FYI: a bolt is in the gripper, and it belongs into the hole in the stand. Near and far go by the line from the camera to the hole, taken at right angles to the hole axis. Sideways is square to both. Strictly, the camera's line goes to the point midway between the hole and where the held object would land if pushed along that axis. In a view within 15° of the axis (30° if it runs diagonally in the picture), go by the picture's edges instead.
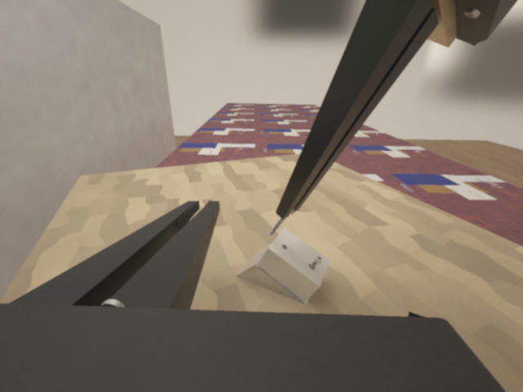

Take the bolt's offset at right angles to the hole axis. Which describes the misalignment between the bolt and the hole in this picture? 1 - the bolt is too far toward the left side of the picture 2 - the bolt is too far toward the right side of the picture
1
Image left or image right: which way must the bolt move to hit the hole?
Image right
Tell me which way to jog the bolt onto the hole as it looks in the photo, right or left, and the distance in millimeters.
Right, 12.0 millimeters
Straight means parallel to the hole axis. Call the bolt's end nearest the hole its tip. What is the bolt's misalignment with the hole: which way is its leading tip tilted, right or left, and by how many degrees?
Left, 5 degrees
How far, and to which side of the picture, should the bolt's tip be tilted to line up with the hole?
5° to the right
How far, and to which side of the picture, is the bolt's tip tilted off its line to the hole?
5° to the left
